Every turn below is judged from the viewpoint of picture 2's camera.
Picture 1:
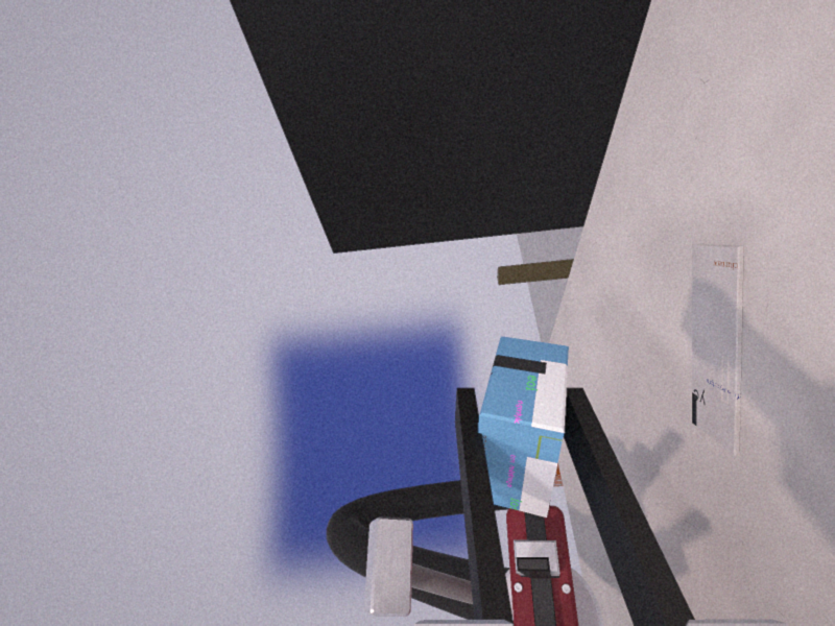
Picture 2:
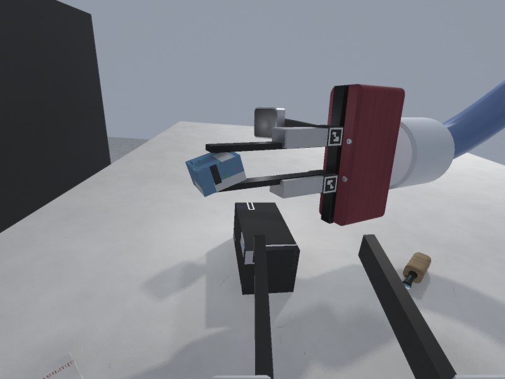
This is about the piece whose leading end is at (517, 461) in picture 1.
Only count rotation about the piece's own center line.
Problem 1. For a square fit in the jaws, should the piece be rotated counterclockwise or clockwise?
clockwise
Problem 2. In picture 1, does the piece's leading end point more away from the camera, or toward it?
away
